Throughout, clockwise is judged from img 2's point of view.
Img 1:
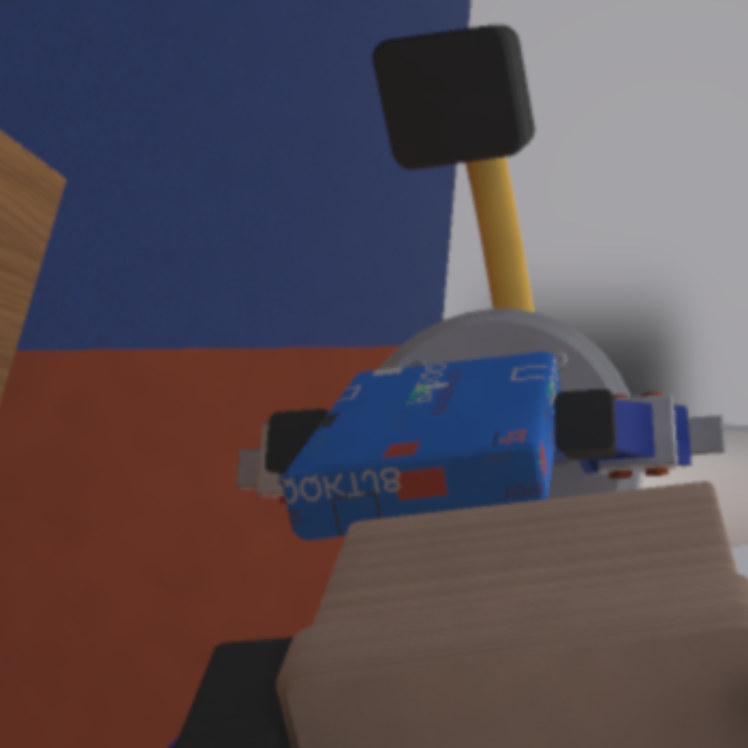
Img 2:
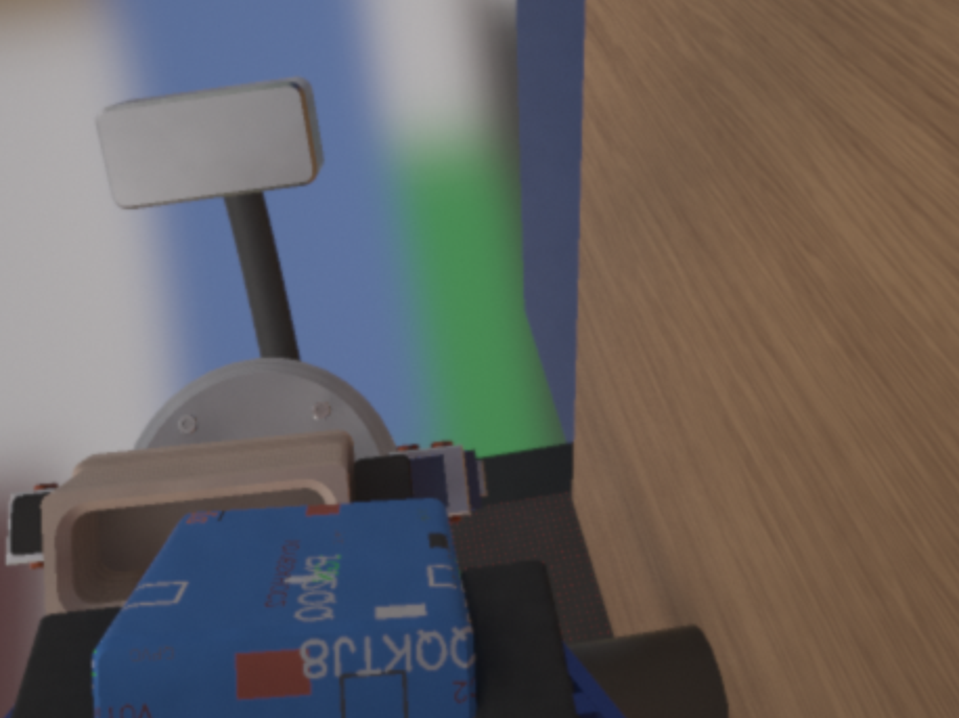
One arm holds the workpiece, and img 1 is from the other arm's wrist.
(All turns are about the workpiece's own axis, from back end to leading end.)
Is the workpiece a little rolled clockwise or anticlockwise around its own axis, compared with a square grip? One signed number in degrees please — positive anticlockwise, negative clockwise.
-3
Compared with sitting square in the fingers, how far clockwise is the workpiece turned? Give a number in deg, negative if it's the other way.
3
